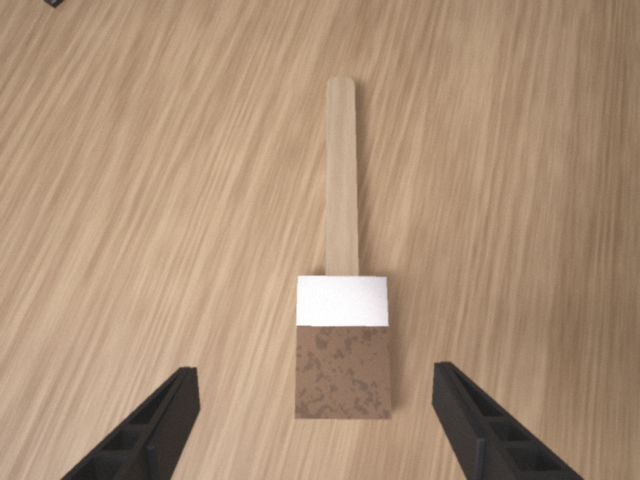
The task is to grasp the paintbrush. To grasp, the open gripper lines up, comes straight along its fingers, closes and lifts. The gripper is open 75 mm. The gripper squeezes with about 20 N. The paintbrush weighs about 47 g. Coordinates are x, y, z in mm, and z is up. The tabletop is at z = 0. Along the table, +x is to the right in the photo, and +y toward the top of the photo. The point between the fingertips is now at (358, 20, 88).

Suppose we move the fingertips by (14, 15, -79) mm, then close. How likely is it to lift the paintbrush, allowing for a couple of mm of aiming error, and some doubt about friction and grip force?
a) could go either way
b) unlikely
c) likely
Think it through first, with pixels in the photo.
Open fingertips: (272, 346) and (415, 344)
Their height above the table: 9 mm
Way in: clear.
The fingers overlap it by 8 mm from their tips.
Width at the pads: 47 mm
Once gripped, the pads press on it head-on.
Weight: about 47 g
Center of mass: (341, 267)
The pads can hold that.
Answer: c

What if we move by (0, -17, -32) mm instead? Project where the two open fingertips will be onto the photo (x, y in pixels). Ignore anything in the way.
(218, 430) and (413, 426)

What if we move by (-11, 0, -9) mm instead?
(174, 387) and (393, 382)

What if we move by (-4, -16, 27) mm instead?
(146, 466) and (455, 459)

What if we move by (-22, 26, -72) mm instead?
(201, 324) and (346, 321)

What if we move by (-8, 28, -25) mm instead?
(204, 308) and (390, 305)

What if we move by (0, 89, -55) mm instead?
(244, 197) and (388, 195)

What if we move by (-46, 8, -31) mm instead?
(107, 361) and (295, 357)
